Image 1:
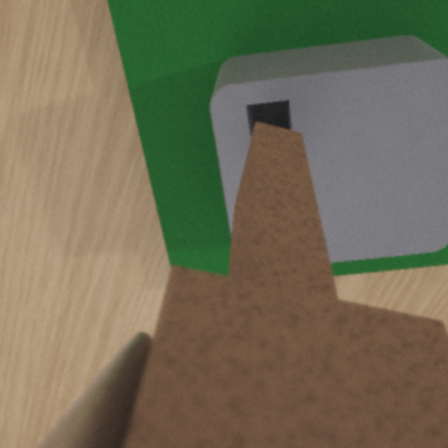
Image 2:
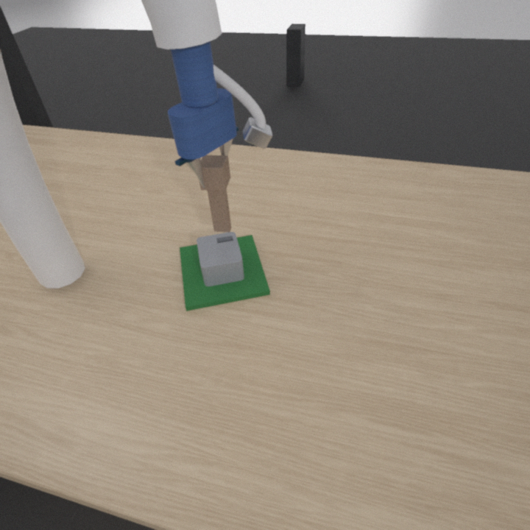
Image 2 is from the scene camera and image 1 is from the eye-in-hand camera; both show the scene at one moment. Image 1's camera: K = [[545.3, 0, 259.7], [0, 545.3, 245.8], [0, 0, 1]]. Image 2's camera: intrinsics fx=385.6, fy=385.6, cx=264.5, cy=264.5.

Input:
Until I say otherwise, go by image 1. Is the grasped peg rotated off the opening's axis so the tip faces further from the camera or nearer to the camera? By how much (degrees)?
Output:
0.0 deg
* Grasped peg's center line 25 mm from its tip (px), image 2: (221, 217)
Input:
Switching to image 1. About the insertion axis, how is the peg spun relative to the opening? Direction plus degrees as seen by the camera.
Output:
CW 20.9°
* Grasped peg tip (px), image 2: (222, 229)
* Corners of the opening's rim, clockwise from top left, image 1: (245, 105), (289, 99), (296, 180), (256, 185)
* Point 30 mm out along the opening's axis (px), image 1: (274, 181)
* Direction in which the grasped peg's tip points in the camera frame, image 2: [0.04, 0.72, 0.69]
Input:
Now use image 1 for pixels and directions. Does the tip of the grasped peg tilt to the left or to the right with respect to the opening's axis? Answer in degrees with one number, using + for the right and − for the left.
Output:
0.0
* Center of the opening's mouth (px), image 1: (272, 144)
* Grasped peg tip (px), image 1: (266, 170)
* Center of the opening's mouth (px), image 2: (224, 239)
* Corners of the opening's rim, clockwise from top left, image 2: (216, 238), (232, 235), (233, 240), (217, 243)
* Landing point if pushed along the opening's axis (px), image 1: (265, 147)
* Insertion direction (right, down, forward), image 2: [0.04, 0.72, 0.69]
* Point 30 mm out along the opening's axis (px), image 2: (222, 225)
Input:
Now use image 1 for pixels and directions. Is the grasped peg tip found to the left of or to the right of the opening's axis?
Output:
Left
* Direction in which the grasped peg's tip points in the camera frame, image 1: [0.00, -0.50, 0.87]
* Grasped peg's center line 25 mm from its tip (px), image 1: (268, 209)
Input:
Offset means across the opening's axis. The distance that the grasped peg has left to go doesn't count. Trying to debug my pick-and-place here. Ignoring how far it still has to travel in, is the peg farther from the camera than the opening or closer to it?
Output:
Farther
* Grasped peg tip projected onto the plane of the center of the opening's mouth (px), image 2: (224, 238)
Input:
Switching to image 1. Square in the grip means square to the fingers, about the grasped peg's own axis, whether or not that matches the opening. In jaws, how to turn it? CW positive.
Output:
+29.7°
